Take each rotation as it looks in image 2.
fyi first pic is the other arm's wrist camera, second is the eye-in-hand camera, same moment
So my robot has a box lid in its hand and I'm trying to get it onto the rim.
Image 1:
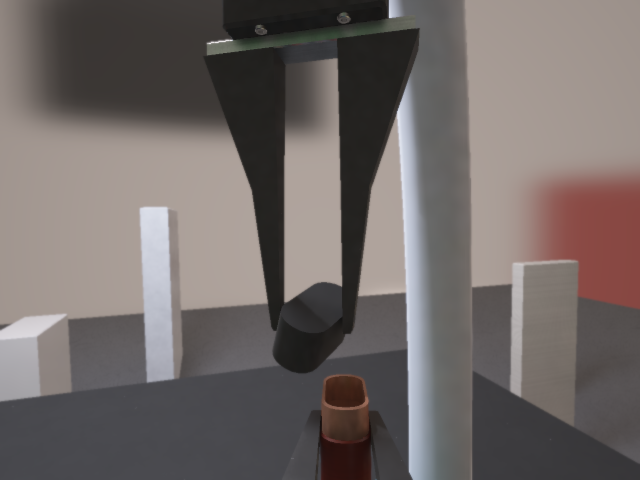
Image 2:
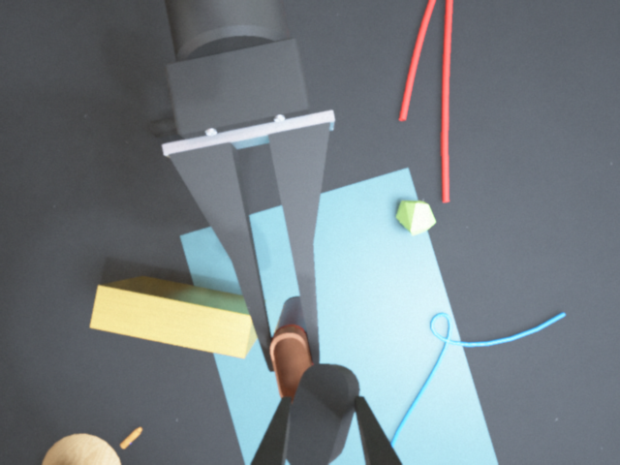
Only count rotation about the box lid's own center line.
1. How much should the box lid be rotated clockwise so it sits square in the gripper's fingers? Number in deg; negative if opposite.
-21
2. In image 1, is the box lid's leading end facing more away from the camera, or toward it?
Away
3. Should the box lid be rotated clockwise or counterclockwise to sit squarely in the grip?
Counterclockwise
